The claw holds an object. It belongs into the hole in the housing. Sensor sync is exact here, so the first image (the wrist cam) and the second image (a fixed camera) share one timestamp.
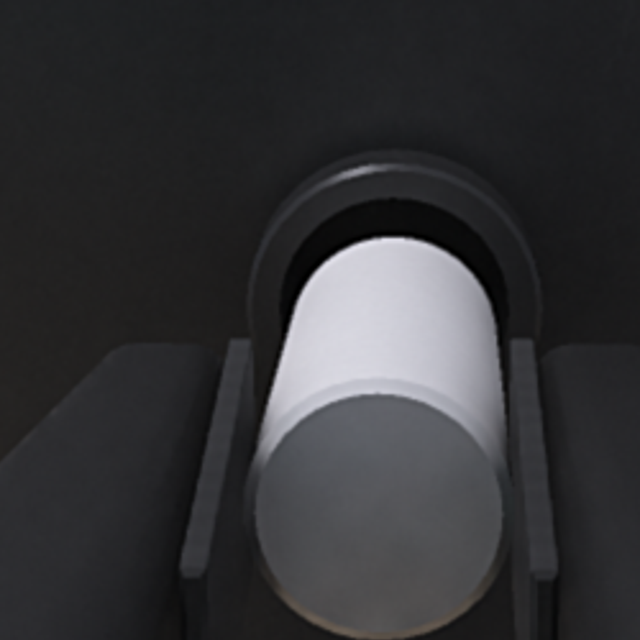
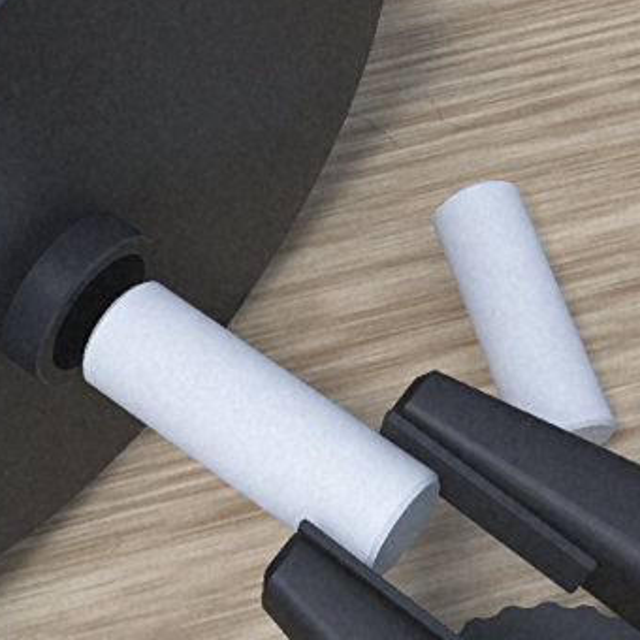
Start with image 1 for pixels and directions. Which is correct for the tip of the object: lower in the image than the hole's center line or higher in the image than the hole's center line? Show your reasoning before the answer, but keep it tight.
Tip at (393, 336), hole at (393, 310)
Gap along the axis ≈ 3.0 mm
Pushed straight in, it lands at (394, 325)
Its miss has a component of 15.0 px toward the bottom of the picture
Scale that way ≈ 13.67 px/mm
Offset = 15.0 / 13.67 = 1.1 mm
Final answer: lower
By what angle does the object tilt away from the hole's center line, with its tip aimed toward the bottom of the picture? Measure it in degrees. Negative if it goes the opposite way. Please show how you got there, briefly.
Tip at (393, 336)
30 mm back along its center line: (383, 453)
If it were straight, that would be at (384, 476)
The difference has a component of 22.9 px toward the top of the picture
At about 16.81 px/mm, that's 22.9 / 16.81 = 1.4 mm
Its tail end leans asin(1.4 / 30) = 3° that way, so its tip points toward the bottom of the picture
Final answer: 3
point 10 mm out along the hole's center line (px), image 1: (391, 348)
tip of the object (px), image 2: (120, 330)
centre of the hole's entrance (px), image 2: (99, 312)
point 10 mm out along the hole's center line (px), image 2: (164, 359)
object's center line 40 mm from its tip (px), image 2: (394, 522)
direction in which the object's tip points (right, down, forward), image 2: [-0.79, -0.50, 0.34]
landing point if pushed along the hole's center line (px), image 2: (101, 316)
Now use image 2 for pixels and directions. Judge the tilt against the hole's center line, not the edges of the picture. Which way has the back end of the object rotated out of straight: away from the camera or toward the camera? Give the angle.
Toward the camera, 3°
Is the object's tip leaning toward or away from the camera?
It's leaning away from the camera.
